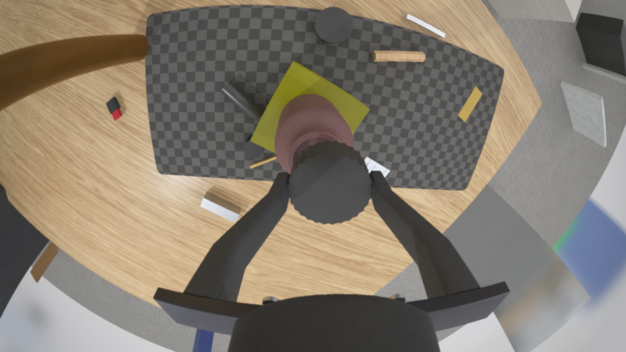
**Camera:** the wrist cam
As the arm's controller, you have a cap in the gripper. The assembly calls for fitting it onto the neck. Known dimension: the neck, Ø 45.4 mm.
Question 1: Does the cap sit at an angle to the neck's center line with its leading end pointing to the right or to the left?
Right

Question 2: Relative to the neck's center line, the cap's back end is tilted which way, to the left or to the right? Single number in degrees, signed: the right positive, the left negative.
-7

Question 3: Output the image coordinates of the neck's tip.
(317, 160)

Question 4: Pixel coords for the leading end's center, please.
(329, 176)

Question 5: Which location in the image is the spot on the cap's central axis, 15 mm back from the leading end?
(330, 188)

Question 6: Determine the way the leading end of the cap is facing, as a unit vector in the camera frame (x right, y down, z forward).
[0.02, -0.50, 0.86]

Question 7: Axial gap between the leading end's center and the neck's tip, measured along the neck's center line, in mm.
22.5 mm

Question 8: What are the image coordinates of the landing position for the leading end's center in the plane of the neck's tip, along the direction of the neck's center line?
(325, 161)

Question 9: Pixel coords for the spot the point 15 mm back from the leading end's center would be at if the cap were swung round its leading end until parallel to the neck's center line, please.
(333, 188)

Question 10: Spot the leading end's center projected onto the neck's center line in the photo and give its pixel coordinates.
(320, 175)

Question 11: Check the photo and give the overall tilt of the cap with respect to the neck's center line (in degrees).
7°
